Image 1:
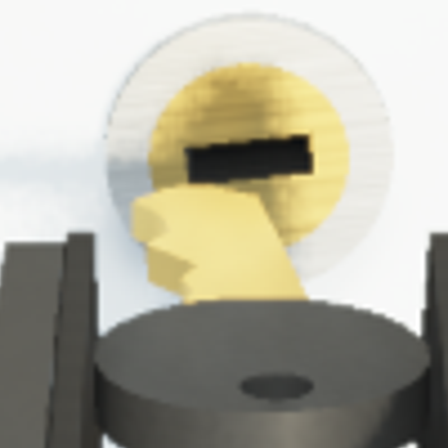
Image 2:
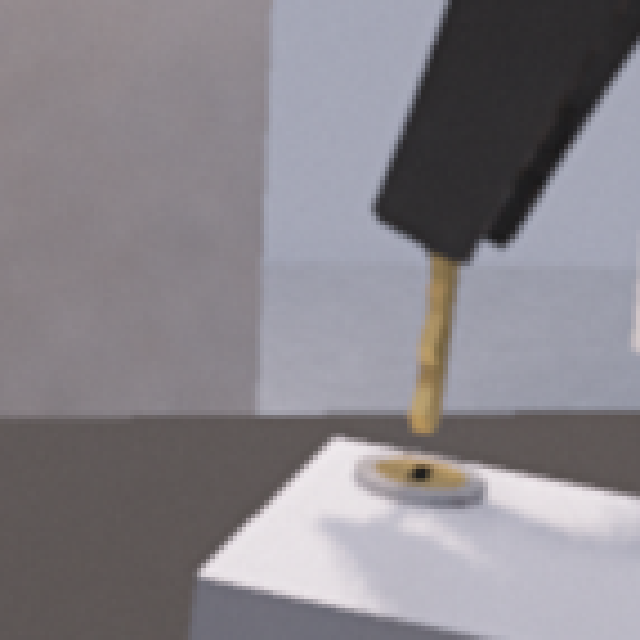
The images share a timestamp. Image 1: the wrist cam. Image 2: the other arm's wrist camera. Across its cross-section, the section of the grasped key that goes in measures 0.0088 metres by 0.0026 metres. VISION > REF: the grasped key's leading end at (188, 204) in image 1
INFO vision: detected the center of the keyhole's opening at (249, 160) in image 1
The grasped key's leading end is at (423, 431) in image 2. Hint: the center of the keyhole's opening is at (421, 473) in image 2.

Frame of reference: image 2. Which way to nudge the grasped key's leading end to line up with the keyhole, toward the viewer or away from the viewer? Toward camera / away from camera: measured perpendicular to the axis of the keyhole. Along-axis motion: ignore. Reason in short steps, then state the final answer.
Image 2: tip at (423, 431), keyhole at (421, 473)
Image 1: tip at (188, 204), keyhole at (249, 160)
Let g be the gap along the axis, d the offset away from image 2's camera, and s the offset to the right in image 2
s ≈ -0.6 mm
In image 2 it looks 6.3 mm out along the axis: 0.96 g + 0.29 d = 6.3
In image 1 it looks -4.3 mm across the axis (right is positive): 0.97 d + 0.23 s = -4.3
Solving: g = 7.9 mm, d = -4.3 mm
Answer: Away
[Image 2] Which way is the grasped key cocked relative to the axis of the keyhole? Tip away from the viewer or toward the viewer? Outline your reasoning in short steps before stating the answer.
If it were straight, the grasped key would be seen about 75° from end-on
It's seen about 83° from end-on
Its rear end leans 83 - 75 = 8° away from the viewer, so its tip points toward the viewer
Answer: Toward
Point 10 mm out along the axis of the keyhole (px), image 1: (250, 207)
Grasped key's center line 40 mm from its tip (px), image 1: (274, 413)
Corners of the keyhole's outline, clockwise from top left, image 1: (183, 146), (310, 133), (314, 173), (188, 186)
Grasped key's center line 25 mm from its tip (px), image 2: (443, 267)
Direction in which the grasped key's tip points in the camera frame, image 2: [-0.12, 0.99, 0.07]
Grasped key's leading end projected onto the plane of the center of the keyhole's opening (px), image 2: (415, 480)
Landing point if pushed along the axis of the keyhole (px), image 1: (190, 167)
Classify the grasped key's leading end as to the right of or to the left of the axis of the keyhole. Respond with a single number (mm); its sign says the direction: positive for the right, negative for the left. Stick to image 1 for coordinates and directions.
-4.3
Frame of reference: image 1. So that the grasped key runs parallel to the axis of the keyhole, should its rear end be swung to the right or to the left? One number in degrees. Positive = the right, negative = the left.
-7
